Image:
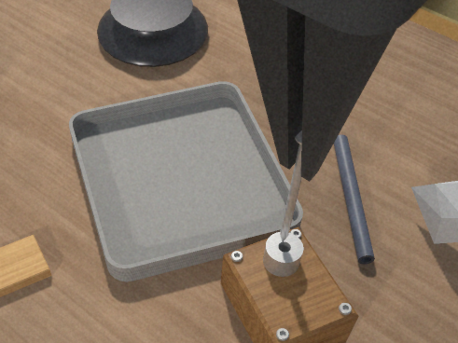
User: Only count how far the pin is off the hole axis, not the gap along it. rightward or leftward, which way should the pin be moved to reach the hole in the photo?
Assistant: rightward
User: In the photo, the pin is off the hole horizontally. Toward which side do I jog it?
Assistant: The right side
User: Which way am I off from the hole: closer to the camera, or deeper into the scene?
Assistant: Deeper into the scene.
